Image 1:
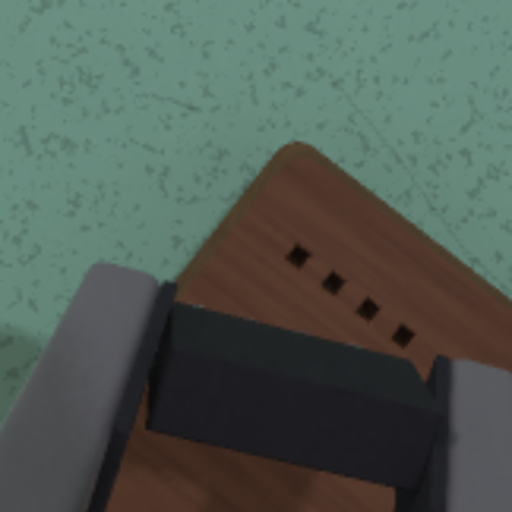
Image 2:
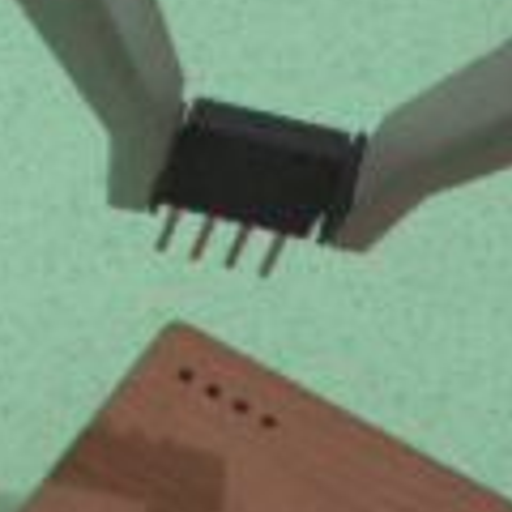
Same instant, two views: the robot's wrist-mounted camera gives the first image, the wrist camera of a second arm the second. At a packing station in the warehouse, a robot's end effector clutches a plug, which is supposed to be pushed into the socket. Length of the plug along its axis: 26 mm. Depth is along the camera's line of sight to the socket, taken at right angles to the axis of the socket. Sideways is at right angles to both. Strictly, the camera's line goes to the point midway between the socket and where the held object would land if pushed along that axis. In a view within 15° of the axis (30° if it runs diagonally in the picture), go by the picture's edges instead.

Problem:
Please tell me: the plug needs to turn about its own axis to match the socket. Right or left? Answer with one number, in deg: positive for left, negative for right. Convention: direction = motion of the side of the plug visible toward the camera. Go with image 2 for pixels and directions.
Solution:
21

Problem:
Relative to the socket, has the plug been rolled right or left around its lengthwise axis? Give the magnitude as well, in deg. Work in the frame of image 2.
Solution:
right, 21 degrees

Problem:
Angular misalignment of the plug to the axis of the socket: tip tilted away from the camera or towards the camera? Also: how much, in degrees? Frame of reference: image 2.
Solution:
towards, 1 degree

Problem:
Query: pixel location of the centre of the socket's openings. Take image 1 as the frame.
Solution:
(351, 297)

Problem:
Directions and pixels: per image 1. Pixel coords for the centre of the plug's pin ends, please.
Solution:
(273, 333)

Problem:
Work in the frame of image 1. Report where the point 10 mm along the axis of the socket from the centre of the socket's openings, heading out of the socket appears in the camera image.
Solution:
(358, 320)

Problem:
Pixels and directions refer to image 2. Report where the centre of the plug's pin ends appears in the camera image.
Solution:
(211, 260)

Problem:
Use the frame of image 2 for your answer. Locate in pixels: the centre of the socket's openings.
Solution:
(227, 398)

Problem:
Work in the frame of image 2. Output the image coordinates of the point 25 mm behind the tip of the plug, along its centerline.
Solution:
(267, 135)

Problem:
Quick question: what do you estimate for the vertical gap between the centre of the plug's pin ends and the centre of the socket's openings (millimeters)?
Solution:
29 mm

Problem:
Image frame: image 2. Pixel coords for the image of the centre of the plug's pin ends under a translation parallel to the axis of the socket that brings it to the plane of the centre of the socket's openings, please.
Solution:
(164, 379)

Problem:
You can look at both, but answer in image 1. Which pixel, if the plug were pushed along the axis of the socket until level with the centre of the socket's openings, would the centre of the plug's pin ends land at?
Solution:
(266, 266)

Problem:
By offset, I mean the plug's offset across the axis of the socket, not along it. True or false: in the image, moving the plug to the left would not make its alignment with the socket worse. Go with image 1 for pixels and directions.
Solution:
False

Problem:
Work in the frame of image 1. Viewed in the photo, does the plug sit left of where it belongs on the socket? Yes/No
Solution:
Yes

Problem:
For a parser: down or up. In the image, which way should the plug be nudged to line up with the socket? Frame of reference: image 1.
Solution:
down

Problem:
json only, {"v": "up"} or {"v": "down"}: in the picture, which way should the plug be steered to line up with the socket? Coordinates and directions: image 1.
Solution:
{"v": "down"}
